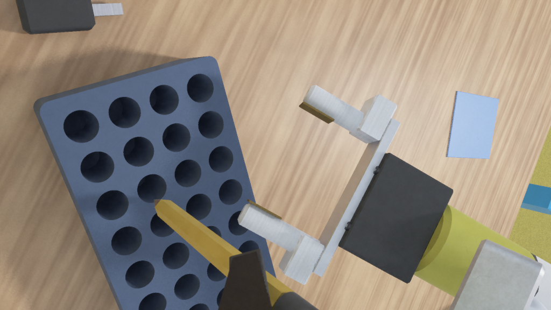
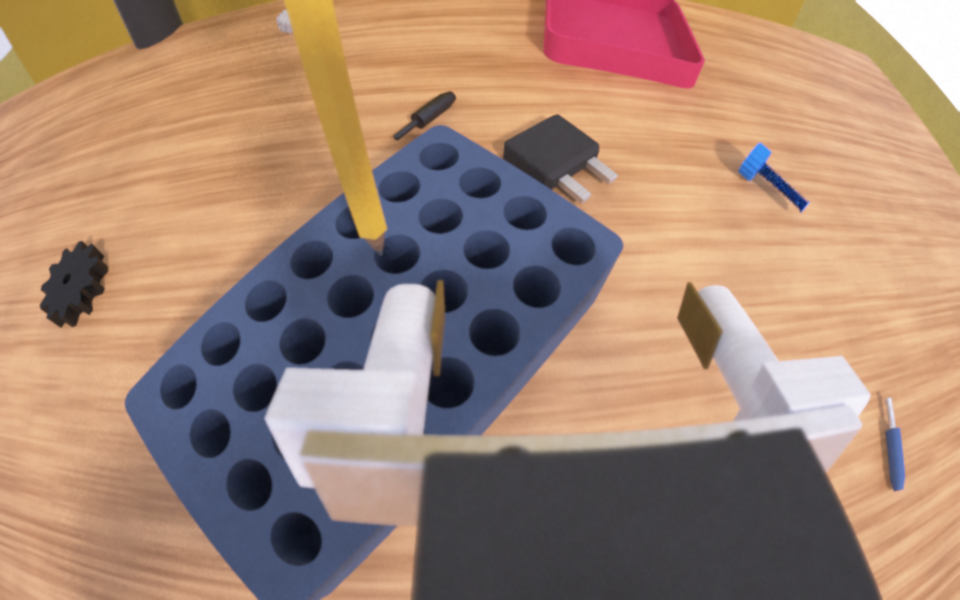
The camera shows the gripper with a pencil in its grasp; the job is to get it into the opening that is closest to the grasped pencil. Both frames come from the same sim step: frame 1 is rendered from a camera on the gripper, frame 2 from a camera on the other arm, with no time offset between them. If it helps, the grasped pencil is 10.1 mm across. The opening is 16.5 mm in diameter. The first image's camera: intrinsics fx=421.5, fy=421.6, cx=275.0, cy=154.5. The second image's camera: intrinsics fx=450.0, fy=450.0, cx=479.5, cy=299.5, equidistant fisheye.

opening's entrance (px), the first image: (152, 188)
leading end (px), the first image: (154, 200)
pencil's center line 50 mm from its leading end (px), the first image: (189, 228)
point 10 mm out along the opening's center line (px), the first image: (157, 192)
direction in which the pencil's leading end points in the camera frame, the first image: [-0.55, -0.17, 0.82]
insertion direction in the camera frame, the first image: [-0.55, -0.15, 0.82]
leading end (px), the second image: (380, 254)
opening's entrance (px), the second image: (397, 253)
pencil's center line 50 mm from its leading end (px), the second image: (348, 148)
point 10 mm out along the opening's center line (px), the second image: (393, 237)
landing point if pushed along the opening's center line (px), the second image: (382, 260)
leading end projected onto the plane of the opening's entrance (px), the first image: (152, 198)

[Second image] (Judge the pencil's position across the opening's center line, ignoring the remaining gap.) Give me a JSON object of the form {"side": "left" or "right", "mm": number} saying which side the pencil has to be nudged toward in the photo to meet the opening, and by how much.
{"side": "right", "mm": 6}

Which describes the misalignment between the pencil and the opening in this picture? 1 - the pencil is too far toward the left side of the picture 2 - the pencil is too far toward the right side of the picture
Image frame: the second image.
1

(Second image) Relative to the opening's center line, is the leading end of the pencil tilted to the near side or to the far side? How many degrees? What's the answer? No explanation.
0°

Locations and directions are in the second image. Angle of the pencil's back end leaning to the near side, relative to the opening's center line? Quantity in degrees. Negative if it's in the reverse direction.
0

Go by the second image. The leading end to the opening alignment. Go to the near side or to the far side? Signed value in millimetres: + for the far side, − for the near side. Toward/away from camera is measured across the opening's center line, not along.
1

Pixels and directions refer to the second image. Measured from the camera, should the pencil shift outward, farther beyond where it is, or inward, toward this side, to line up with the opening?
Outward
